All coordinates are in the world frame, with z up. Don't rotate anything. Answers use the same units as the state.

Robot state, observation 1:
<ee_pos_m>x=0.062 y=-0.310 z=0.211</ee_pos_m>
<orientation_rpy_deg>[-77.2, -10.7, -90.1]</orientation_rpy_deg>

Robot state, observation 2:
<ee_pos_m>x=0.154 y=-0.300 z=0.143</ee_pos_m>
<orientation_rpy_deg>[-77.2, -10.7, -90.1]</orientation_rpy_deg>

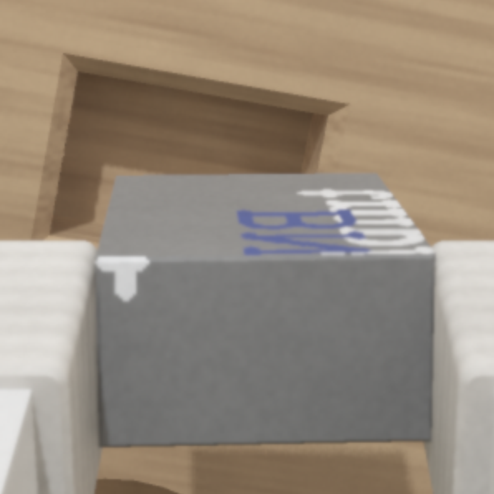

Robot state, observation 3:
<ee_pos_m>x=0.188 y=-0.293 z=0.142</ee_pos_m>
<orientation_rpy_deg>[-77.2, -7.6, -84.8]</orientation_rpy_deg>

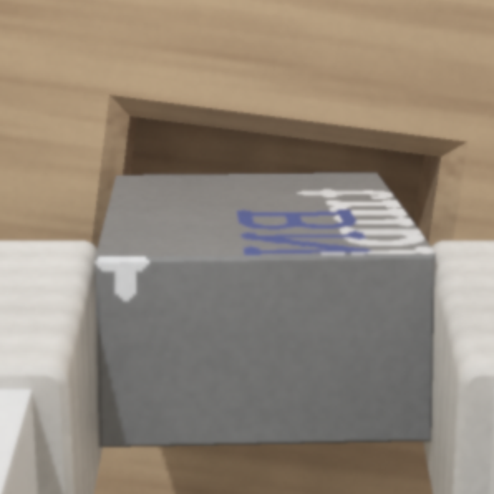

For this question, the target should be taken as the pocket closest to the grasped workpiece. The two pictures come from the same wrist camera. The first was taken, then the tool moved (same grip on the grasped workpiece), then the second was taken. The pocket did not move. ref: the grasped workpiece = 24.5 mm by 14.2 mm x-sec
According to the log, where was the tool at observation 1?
x=0.062 y=-0.310 z=0.211

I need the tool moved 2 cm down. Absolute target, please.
x=0.188 y=-0.293 z=0.122
